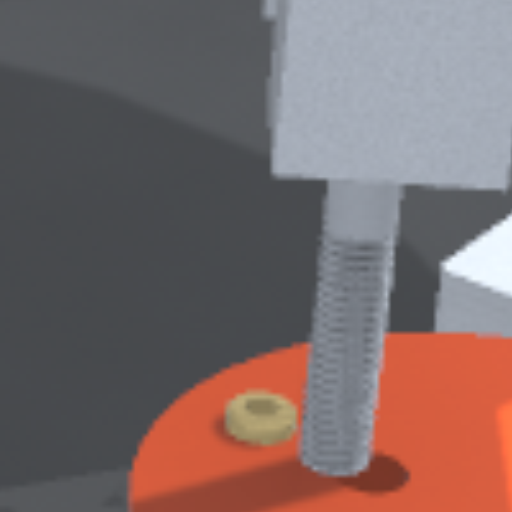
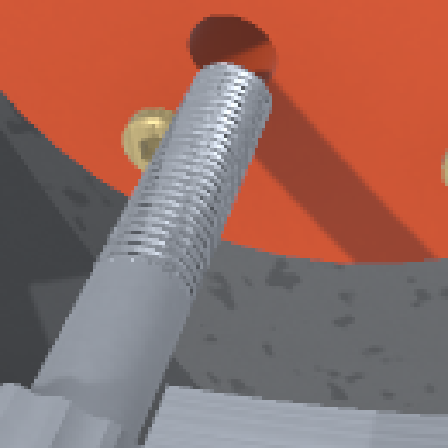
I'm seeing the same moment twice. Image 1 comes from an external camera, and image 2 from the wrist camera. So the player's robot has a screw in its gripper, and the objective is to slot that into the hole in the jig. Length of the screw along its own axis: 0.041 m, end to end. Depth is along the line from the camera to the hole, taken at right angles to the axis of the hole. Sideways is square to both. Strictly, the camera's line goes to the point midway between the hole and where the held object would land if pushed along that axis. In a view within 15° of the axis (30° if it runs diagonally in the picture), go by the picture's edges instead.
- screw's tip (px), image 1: (333, 458)
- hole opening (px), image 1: (369, 472)
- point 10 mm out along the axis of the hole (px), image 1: (382, 367)
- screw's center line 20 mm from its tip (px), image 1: (358, 245)
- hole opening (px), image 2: (232, 52)
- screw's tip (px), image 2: (232, 95)
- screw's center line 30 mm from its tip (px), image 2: (97, 384)
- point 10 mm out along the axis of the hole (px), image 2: (193, 131)
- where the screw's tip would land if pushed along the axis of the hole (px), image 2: (236, 87)
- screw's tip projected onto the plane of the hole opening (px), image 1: (332, 469)
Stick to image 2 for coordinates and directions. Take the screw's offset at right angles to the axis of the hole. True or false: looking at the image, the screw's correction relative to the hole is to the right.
False
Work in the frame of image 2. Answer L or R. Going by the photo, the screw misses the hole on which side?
R
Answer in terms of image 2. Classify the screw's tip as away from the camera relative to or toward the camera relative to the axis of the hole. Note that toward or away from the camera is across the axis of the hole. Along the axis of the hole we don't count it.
away
